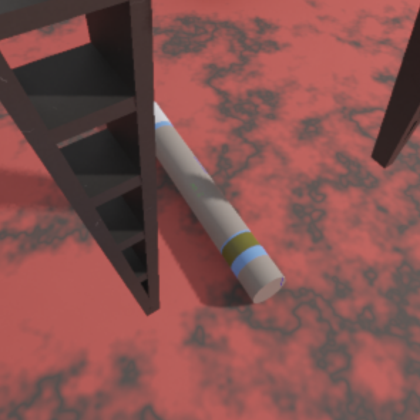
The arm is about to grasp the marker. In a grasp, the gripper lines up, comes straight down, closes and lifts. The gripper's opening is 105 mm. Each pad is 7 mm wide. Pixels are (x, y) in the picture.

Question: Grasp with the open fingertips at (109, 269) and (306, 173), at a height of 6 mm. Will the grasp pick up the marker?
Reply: Yes
